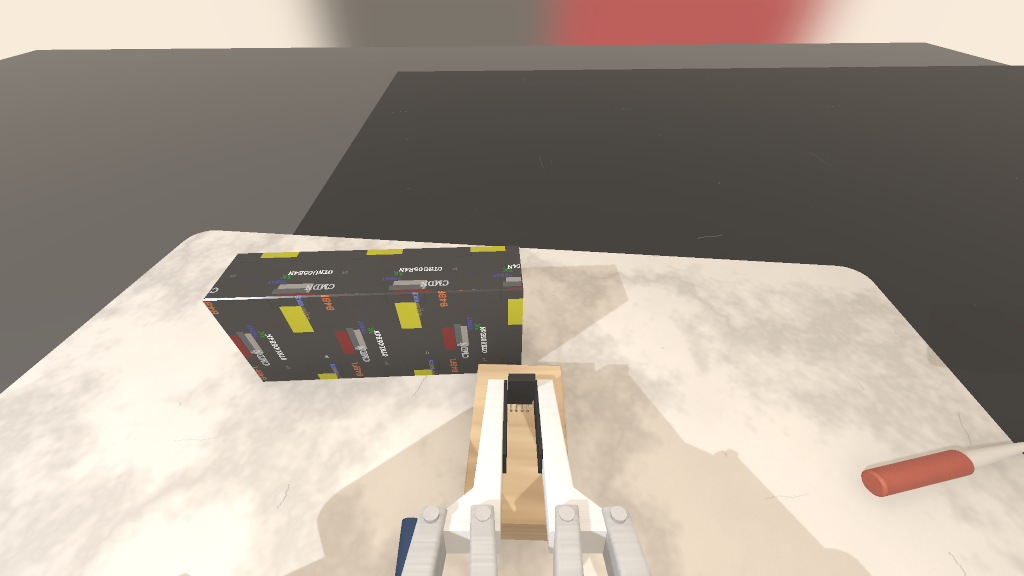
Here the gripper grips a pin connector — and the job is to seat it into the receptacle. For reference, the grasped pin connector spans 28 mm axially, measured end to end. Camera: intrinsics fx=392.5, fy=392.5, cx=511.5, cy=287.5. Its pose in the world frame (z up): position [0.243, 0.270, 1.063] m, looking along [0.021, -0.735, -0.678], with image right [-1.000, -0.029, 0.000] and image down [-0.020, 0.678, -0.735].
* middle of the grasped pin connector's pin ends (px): [519, 408]
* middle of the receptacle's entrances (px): [519, 410]
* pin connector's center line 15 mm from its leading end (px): [520, 392]
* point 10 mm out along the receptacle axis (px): [519, 399]
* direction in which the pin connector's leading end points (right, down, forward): [-0.03, 0.68, 0.74]
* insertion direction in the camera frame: [0.00, 0.73, 0.68]
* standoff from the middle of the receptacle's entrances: 0.0021 m
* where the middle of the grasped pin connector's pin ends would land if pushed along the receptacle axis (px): [519, 410]
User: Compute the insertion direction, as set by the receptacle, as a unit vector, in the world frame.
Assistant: [0.00, 0.00, -1.00]
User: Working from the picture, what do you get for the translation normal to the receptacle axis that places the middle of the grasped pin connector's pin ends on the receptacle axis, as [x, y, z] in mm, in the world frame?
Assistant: [-0.1, 0.1, 0.0]
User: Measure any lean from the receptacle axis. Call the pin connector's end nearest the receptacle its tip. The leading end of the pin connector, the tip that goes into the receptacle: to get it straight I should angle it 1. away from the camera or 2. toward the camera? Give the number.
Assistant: 2
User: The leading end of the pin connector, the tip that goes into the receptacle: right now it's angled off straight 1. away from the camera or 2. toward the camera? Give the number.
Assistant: 1
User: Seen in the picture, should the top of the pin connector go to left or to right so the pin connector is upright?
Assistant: left
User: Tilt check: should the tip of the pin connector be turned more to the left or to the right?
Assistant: right
